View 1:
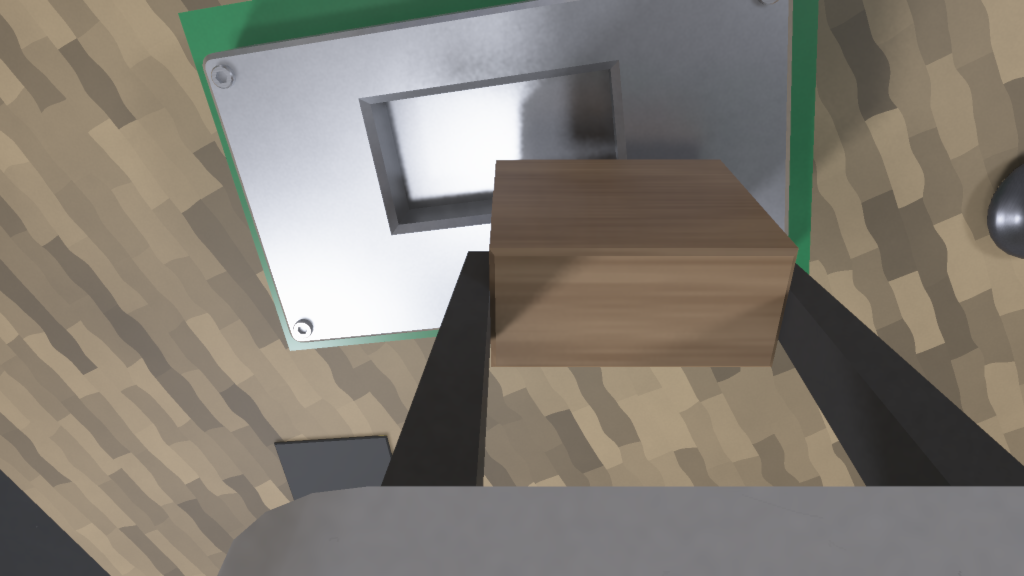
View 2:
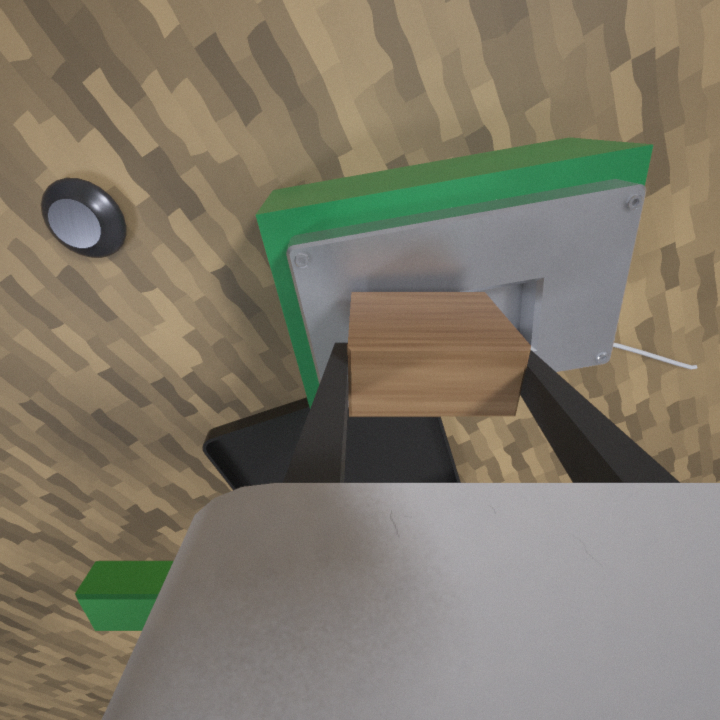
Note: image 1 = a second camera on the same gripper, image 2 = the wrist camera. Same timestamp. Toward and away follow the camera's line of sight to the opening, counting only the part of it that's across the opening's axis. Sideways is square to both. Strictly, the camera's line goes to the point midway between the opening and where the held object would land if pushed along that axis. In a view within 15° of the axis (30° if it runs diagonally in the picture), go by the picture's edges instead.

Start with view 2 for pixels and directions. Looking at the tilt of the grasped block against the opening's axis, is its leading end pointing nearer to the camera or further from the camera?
further
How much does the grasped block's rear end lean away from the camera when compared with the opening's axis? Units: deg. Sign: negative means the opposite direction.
-5.2
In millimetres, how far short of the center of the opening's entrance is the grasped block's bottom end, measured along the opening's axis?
10.1 mm
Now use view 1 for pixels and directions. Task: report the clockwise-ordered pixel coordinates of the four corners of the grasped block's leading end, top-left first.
[499, 162], [714, 162], [701, 249], [500, 249]
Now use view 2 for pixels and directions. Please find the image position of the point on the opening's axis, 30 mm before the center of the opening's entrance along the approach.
[494, 364]
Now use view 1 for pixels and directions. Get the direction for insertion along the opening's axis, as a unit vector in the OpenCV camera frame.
[0.08, -0.42, 0.90]
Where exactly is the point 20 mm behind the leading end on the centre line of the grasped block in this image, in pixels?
[615, 242]
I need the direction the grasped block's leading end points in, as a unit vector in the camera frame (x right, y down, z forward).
[0.00, -0.48, 0.88]
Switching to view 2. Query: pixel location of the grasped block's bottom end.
[415, 320]
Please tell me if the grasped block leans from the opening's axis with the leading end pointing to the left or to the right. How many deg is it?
2.1° right
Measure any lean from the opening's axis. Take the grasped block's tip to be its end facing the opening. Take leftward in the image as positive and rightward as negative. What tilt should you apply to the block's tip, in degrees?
2.1°
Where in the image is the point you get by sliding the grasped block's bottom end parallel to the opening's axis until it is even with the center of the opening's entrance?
[411, 309]
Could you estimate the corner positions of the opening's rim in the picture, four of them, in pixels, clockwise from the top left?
[399, 306], [539, 282], [533, 347], [406, 369]
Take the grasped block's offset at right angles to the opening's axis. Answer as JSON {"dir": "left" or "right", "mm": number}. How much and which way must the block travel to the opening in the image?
{"dir": "right", "mm": 17.1}
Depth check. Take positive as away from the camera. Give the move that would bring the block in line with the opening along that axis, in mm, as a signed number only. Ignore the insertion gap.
+22.1
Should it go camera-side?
No.
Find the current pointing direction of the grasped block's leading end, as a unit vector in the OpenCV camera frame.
[0.00, -0.48, 0.88]
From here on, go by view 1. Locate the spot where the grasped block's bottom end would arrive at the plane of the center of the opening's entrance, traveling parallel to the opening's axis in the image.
[602, 194]
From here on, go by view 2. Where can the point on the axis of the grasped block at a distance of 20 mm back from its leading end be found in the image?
[422, 341]
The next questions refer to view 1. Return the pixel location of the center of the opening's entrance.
[497, 153]
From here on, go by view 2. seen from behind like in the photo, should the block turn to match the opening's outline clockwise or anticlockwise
anticlockwise
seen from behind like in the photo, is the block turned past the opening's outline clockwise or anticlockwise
clockwise
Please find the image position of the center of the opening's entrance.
[469, 328]
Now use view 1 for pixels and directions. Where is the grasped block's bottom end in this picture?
[603, 207]
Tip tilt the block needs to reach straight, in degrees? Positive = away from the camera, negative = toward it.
+3.0°
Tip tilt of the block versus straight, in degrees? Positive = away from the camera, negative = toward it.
-3.0°
